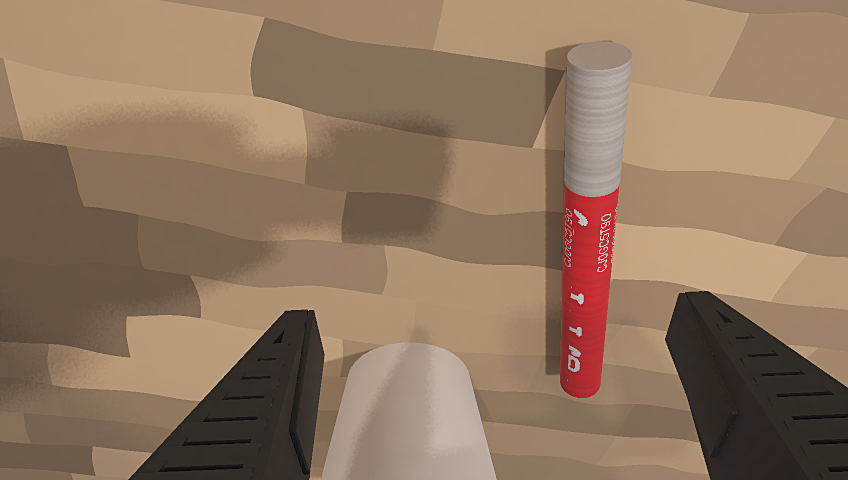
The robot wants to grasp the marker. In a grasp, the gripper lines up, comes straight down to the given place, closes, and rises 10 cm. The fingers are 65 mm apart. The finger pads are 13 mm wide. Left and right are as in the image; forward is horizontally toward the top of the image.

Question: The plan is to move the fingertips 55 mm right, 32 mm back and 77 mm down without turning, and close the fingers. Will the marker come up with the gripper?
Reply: Yes.

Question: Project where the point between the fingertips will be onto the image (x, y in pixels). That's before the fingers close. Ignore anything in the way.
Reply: (638, 200)

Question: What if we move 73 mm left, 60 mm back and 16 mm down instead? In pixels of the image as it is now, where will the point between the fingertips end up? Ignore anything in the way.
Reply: (194, 434)

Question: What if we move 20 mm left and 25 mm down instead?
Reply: (389, 238)

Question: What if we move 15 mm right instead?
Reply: (576, 323)
